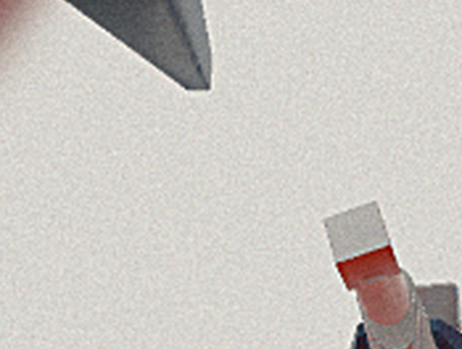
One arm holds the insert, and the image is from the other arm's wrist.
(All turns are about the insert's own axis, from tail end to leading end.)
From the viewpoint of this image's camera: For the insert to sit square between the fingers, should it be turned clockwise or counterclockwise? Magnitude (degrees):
clockwise, 16 deg

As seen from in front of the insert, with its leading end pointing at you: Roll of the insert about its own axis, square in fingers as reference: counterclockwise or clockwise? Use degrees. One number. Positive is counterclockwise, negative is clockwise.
16

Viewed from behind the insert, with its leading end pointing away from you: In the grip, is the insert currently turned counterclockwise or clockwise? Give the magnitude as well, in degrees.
clockwise, 16 deg
